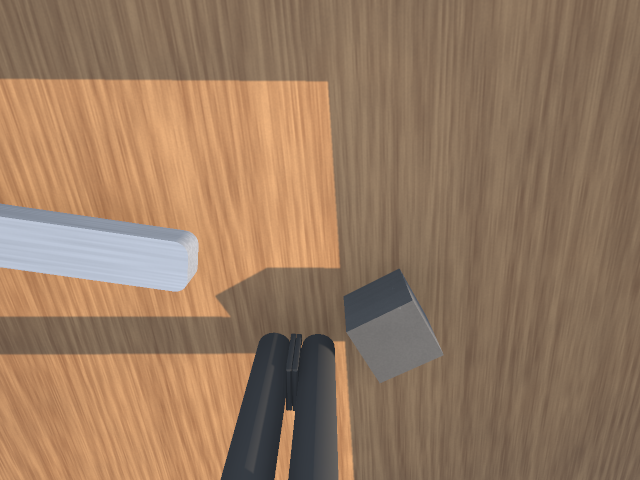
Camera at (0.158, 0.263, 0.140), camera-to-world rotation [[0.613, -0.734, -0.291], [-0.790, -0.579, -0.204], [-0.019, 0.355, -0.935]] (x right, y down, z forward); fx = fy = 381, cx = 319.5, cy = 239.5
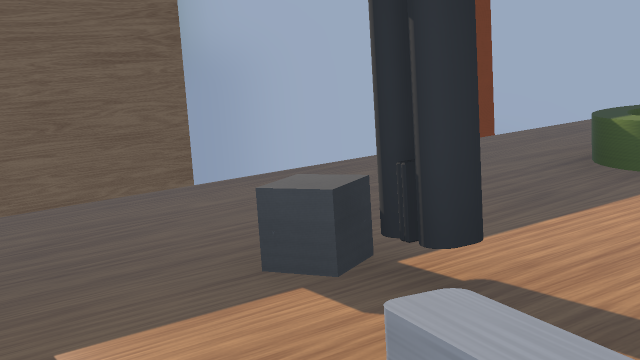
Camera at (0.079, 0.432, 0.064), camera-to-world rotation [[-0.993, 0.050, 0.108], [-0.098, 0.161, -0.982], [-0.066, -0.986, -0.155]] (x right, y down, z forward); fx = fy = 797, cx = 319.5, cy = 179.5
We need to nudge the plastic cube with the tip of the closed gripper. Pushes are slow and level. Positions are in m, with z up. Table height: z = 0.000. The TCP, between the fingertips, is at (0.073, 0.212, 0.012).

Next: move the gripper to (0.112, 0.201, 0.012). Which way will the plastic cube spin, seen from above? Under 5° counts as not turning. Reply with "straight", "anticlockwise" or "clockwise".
clockwise
